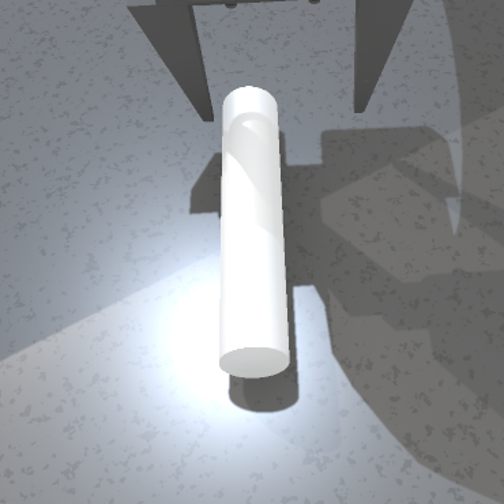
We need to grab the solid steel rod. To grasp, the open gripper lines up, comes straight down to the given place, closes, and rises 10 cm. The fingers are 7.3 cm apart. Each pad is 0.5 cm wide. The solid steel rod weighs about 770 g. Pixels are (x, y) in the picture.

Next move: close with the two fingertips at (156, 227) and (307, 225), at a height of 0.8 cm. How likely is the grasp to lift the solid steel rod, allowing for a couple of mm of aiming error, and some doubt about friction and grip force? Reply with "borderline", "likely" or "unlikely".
likely
